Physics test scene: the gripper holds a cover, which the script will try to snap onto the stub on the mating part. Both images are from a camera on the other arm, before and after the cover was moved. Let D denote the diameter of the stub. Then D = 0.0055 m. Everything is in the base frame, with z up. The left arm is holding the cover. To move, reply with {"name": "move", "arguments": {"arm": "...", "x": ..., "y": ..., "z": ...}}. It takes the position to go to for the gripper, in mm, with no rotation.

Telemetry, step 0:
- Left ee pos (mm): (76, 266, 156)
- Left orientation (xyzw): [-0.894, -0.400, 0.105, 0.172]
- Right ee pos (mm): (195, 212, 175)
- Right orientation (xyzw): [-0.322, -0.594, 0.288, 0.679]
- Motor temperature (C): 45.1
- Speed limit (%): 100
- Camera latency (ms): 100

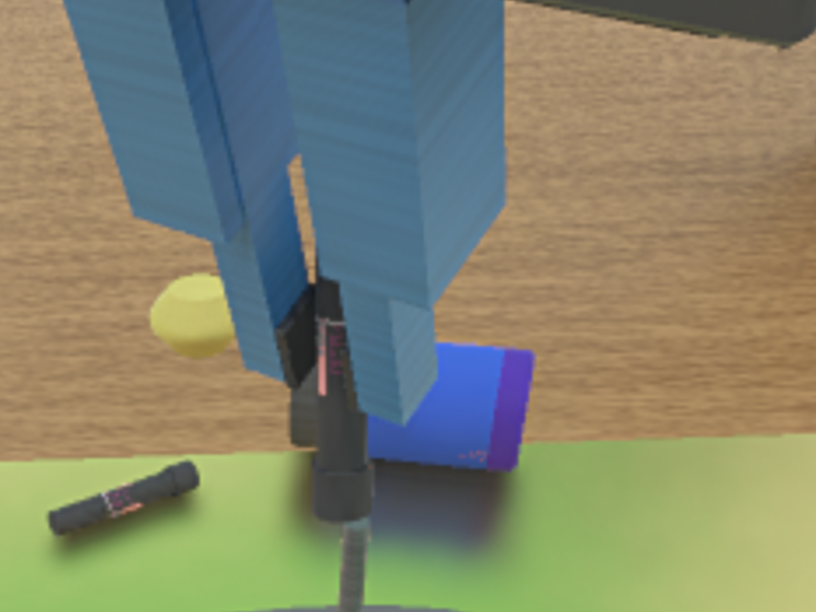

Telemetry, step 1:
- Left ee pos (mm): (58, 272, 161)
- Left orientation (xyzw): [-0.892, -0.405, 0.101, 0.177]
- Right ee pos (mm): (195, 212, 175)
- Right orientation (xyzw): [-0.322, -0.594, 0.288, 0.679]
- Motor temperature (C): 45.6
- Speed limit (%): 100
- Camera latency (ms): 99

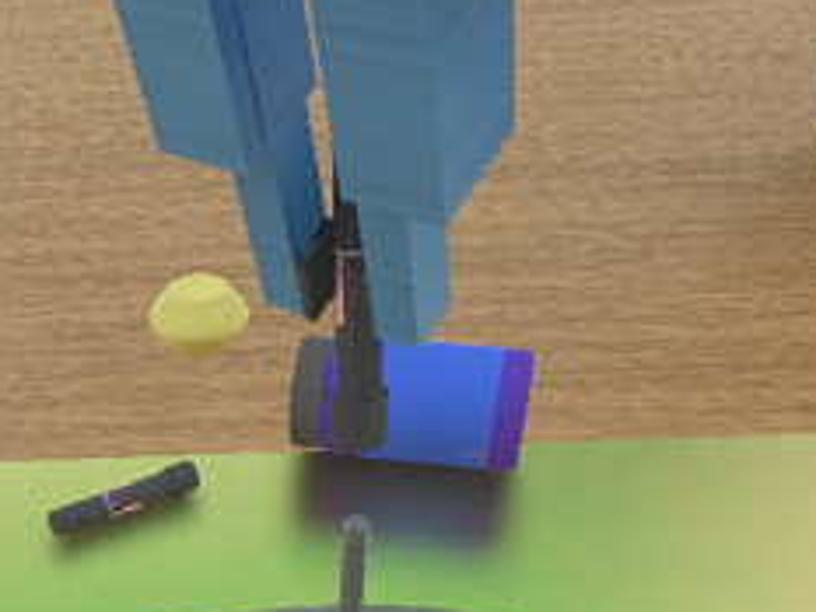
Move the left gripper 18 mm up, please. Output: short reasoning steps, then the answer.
Now at (58, 272, 161)
Move by (0, 0, 18)
x: 58 + 0 = 58
y: 272 + 0 = 272
z: 161 + 18 = 179
Answer: {"name": "move", "arguments": {"arm": "left", "x": 58, "y": 272, "z": 179}}
